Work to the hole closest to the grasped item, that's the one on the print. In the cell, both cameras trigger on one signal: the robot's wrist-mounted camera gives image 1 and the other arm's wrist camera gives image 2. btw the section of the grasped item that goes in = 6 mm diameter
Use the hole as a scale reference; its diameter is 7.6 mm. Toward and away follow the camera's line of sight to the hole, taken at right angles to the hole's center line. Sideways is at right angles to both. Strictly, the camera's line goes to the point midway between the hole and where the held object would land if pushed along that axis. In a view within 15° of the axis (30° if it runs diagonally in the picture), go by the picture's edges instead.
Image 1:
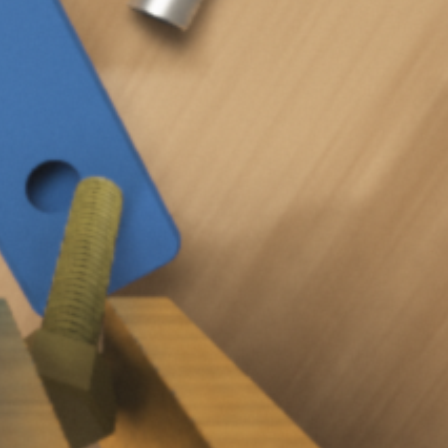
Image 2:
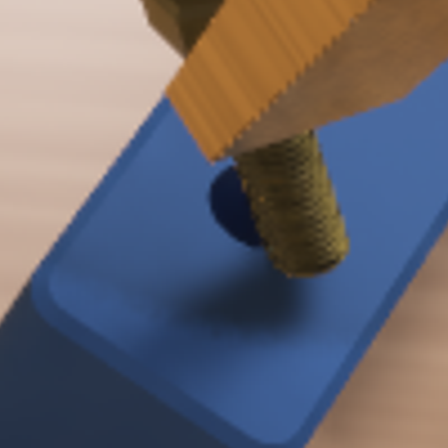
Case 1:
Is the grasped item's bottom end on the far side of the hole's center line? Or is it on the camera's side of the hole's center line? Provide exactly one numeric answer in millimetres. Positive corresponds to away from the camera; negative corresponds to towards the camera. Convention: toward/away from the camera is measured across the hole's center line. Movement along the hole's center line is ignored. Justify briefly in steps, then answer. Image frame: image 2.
Image 2: leading end at (308, 249), hole at (258, 206)
Image 1: leading end at (99, 193), hole at (53, 186)
Let g be the gap along the axis, d the offset away from image 2's camera, and s the offset to the right in image 2
s ≈ 4.7 mm
In image 2 it looks -0.4 mm out along the axis: 0.55 g + 0.83 d - 0.02 s = -0.4
In image 1 it looks 4.1 mm out along the axis: 0.46 g - 0.86 d + 0.22 s = 4.1
Solving: g = 2.7 mm, d = -2.1 mm
Final answer: -2.1
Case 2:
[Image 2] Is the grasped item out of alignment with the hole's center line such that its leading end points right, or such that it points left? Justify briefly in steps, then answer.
Leading end at (308, 249)
10 mm back along its center line: (280, 166)
If it were straight, that would be at (360, 191)
The difference has a component of 77.4 px left
At about 14.76 px/mm, that's 77.4 / 14.76 = 5.2 mm
Its tail end leans asin(5.2 / 10) = 31° that way, so its leading end points right
Final answer: right
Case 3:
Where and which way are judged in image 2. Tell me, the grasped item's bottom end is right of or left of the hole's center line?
right
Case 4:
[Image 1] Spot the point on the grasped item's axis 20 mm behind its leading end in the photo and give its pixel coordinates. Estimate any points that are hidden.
(73, 314)
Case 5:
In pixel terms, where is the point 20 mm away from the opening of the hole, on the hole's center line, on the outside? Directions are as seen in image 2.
(360, 84)
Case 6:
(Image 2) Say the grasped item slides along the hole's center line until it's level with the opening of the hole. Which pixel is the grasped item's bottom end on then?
(295, 263)
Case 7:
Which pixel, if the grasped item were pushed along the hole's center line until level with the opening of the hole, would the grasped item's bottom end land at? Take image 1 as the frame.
(92, 186)
